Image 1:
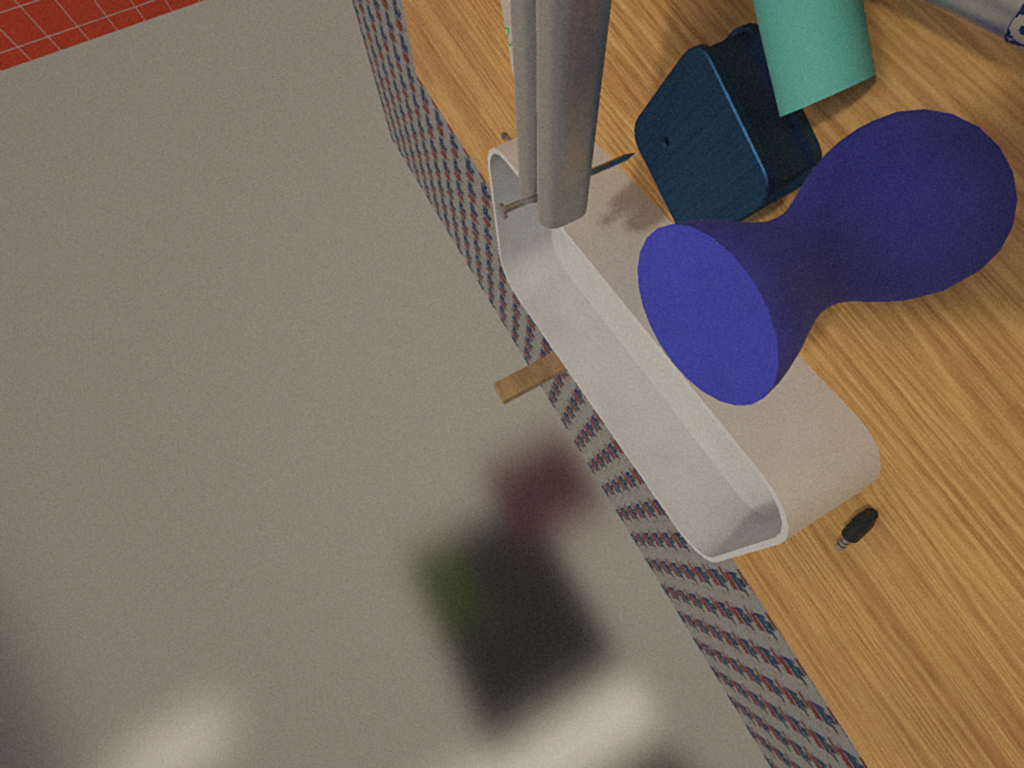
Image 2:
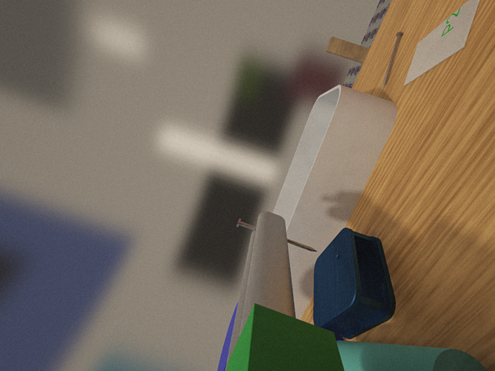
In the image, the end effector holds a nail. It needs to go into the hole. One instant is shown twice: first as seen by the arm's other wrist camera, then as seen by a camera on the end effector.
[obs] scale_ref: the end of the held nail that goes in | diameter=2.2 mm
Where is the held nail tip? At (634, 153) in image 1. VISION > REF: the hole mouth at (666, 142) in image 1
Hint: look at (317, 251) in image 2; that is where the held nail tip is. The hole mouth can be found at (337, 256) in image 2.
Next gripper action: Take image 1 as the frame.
Shift the nail 1.0 mm toward the bottom of the picture and 1.4 mm further from the camera. Then push it straight in.
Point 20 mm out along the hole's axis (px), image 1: (614, 166)
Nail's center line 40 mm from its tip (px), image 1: (523, 201)
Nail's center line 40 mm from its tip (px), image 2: (250, 227)
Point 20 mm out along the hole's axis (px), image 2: (304, 245)
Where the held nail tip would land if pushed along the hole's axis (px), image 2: (338, 258)
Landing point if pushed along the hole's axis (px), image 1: (667, 138)
